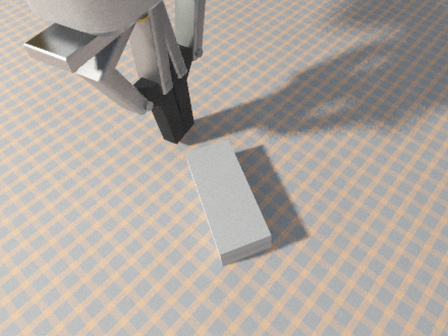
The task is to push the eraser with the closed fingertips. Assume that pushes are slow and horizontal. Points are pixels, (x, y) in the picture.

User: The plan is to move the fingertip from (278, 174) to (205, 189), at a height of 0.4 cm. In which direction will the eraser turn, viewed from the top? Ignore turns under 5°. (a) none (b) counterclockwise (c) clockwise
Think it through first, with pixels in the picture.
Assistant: In the picture, it goes mostly left.
The center of mass is at (225, 197).
The push's line passes above the center of mass.
Pushing left, above the center of mass, turns it counterclockwise.
Answer: b
